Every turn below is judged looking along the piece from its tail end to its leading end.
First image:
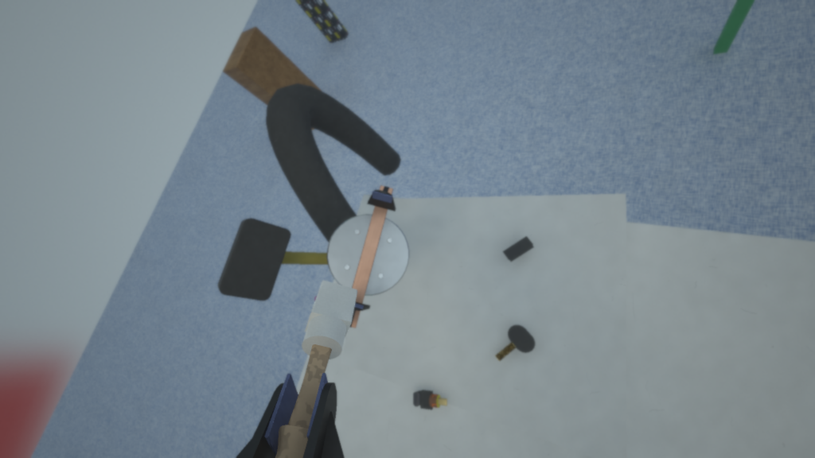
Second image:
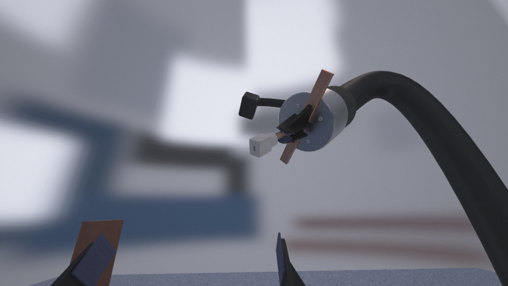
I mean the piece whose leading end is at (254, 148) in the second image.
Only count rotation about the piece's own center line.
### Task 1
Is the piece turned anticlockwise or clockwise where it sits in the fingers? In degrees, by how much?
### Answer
22° clockwise
